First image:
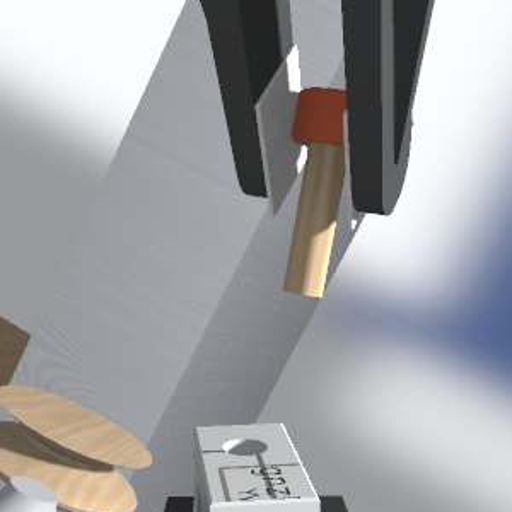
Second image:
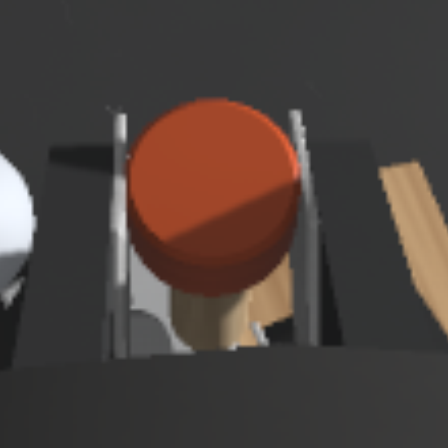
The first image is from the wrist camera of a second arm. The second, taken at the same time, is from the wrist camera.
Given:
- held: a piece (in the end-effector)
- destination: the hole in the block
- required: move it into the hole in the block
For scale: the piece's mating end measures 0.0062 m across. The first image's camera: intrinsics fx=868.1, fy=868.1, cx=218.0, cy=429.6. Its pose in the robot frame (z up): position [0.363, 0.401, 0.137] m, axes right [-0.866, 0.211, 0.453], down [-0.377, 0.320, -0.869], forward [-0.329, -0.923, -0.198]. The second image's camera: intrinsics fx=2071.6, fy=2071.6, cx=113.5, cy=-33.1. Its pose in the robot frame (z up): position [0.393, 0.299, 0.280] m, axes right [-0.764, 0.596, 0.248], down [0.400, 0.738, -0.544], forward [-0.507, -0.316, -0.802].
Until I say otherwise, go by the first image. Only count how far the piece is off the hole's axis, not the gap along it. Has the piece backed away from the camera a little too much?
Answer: No
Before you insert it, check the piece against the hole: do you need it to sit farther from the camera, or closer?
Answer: Farther
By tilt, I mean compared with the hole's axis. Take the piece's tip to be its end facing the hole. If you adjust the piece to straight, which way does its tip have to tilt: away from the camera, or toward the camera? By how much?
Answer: Away from the camera, 9.0 degrees
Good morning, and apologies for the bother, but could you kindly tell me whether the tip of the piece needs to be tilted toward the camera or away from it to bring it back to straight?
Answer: Away
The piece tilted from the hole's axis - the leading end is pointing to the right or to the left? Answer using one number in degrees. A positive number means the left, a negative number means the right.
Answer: 9.4
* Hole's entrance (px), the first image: (245, 447)
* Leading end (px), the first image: (302, 293)
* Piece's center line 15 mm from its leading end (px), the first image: (320, 195)
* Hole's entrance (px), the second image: (131, 350)
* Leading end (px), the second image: (208, 314)
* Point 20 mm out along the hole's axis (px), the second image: (101, 329)
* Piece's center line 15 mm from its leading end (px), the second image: (210, 251)
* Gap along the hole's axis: 27.2 mm
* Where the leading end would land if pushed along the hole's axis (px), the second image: (235, 345)
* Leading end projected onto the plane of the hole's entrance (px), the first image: (298, 454)
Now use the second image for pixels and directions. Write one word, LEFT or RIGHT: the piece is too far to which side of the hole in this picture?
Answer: RIGHT
